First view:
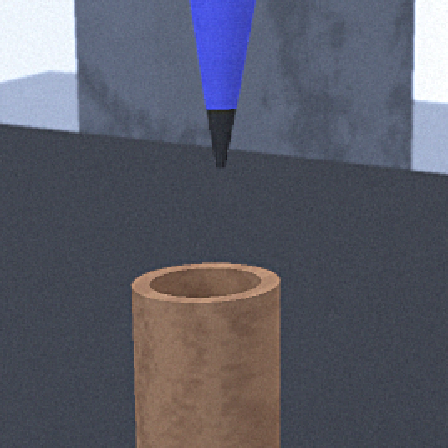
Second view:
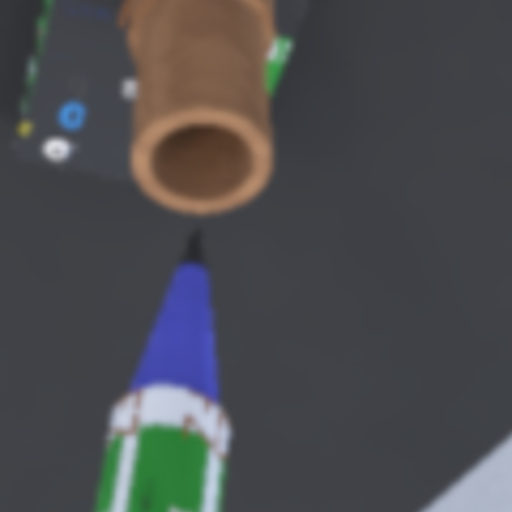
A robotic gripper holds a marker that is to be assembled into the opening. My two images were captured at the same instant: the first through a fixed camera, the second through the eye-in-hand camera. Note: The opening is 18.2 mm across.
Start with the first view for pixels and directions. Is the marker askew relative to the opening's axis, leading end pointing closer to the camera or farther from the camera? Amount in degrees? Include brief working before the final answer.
If it were straight, the marker would be seen about 78° from end-on
It's seen about 84° from end-on
Its rear end leans 84 - 78 = 6° farther from the camera, so its leading end points closer to the camera
Final answer: closer, 6°

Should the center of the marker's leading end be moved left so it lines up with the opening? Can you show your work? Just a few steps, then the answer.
Leading end at (220, 167), opening at (205, 282)
Gap along the axis ≈ 19.1 mm
Pushed straight in, it lands at (222, 281)
Its miss has a component of 16.8 px right
Scale that way ≈ 6.16 px/mm
Offset = 16.8 / 6.16 = 2.7 mm
Final answer: yes

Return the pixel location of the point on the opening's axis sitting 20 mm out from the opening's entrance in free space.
(203, 163)

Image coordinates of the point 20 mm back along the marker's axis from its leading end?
(222, 41)

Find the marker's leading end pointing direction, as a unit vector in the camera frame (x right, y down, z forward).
[0.05, 0.96, 0.27]

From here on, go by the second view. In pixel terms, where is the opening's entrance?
(202, 162)

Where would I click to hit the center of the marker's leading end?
(197, 231)

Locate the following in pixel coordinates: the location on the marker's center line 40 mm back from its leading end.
(168, 434)

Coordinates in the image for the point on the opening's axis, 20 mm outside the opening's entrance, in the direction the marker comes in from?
(202, 246)

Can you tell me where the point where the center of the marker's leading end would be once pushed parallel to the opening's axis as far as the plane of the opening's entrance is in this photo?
(197, 151)
